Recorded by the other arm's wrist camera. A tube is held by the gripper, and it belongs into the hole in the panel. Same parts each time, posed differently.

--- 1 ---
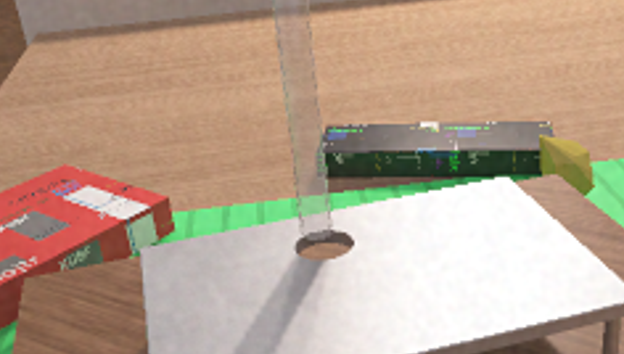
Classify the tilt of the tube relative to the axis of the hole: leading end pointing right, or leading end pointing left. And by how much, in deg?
Right, 0.1 degrees
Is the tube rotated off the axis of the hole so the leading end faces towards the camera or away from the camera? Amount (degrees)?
Towards, 0.2 degrees
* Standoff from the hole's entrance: 5 mm

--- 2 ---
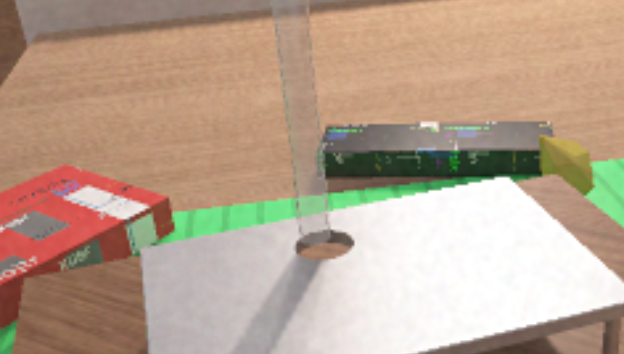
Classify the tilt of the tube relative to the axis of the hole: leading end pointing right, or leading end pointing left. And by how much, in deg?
Left, 0.1 degrees
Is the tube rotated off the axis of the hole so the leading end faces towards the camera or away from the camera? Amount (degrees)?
Towards, 0.1 degrees
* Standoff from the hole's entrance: 3 mm

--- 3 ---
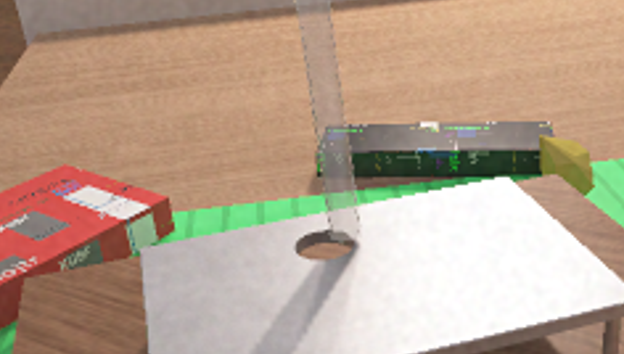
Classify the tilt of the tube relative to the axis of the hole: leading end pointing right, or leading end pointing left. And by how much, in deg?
Right, 2.6 degrees
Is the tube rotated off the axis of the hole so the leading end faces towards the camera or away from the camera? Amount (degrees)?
Towards, 11.2 degrees
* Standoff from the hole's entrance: 2 mm

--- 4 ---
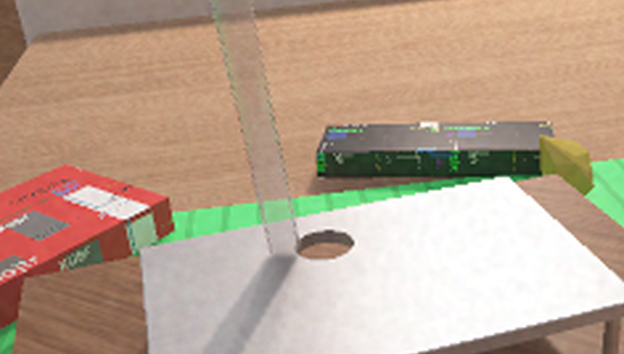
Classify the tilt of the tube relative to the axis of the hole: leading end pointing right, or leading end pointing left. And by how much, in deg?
Right, 3.1 degrees
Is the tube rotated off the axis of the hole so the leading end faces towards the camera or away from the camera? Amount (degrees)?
Away, 13.5 degrees
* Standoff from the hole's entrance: 2 mm

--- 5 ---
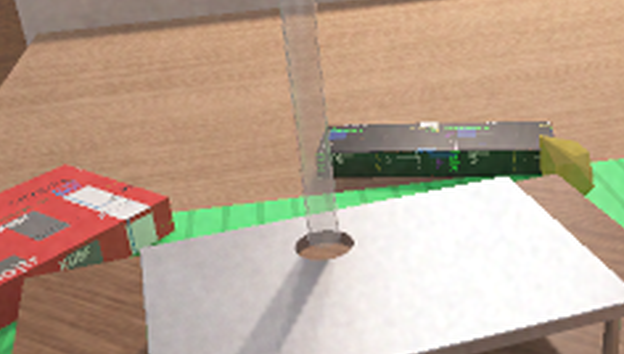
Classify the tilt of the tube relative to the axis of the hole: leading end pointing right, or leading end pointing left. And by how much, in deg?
Right, 0.4 degrees
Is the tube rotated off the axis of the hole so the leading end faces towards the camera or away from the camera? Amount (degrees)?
Towards, 0.2 degrees
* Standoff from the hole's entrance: 1 mm

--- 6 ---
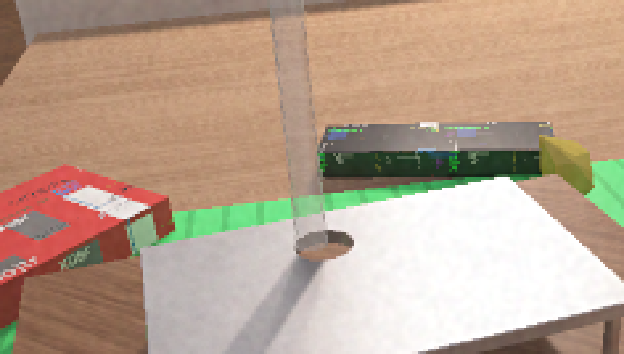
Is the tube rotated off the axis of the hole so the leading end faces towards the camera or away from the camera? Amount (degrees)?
Towards, 11.7 degrees
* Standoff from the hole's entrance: 3 mm

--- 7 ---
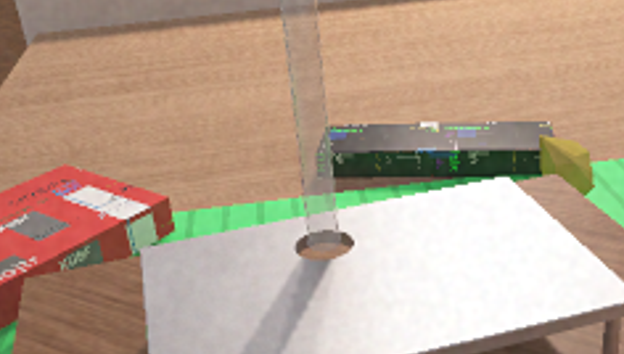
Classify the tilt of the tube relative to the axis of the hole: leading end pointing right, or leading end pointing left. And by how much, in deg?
0.0 degrees
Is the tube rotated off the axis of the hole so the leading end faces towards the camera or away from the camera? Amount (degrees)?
0.0 degrees
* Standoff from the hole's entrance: 0 mm

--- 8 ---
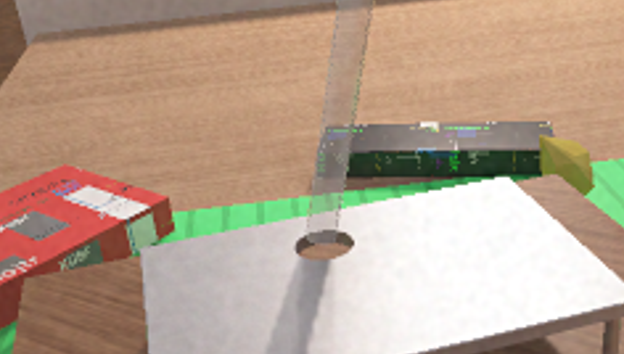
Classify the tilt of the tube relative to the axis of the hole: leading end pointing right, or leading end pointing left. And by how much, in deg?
Left, 13.0 degrees
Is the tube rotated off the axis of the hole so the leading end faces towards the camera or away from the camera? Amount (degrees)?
Towards, 1.0 degrees
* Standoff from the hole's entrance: 1 mm
